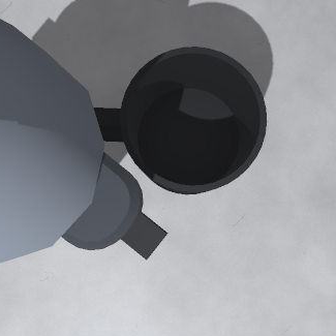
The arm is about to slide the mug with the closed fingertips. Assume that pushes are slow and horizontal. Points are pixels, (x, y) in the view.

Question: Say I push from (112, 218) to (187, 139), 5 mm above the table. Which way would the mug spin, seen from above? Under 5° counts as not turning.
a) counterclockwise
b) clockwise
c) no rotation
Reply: a
